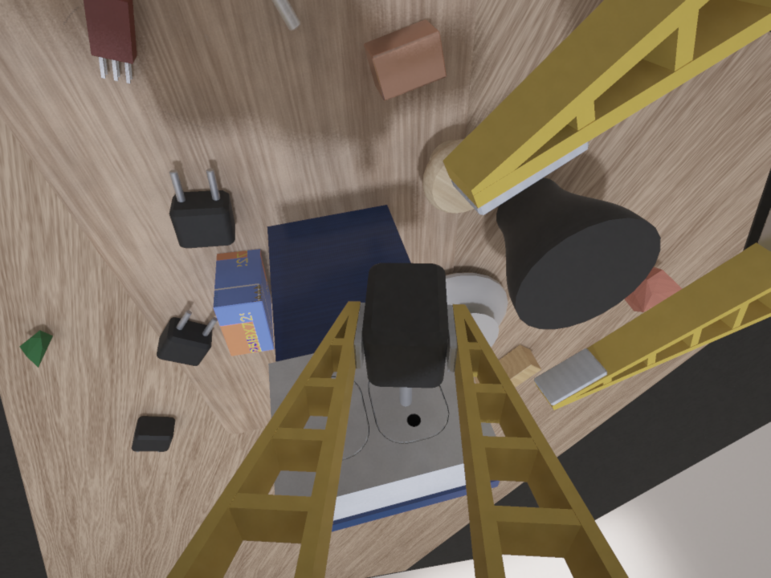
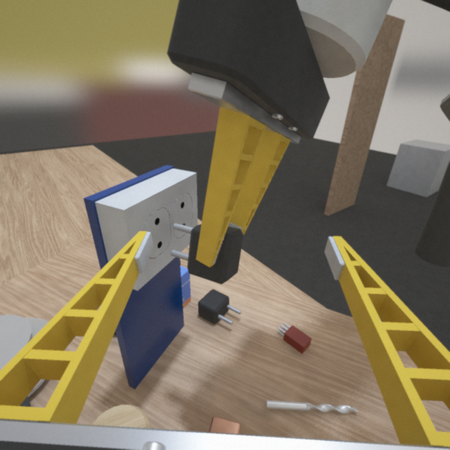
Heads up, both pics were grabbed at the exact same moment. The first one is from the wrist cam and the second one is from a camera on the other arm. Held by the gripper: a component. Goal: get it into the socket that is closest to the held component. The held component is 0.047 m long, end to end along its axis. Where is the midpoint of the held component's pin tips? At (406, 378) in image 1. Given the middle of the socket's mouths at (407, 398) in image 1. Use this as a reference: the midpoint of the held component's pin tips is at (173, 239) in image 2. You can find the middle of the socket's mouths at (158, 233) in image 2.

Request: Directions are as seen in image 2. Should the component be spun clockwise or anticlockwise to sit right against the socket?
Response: anticlockwise
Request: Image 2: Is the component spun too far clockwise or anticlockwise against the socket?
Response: clockwise
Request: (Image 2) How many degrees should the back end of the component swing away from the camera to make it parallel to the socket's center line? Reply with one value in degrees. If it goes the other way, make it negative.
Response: 1
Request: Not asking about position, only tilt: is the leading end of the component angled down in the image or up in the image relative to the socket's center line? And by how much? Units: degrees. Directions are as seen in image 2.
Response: 1 deg down
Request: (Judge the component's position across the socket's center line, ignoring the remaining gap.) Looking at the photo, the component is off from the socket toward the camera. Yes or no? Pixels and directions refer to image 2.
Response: No
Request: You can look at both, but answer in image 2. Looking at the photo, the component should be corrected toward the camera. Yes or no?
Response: Yes
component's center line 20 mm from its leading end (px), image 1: (406, 347)
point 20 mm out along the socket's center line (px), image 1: (406, 370)
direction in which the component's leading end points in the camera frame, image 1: [0.04, 0.68, 0.74]
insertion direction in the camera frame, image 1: [0.06, 0.69, 0.72]
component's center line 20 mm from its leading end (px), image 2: (198, 246)
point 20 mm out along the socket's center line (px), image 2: (182, 240)
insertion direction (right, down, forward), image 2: [-0.90, -0.23, 0.37]
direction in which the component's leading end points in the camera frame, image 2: [-0.90, -0.21, 0.39]
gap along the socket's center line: 12.4 mm
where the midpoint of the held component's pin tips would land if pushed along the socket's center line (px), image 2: (158, 235)
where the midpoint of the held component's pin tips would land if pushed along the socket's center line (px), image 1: (406, 395)
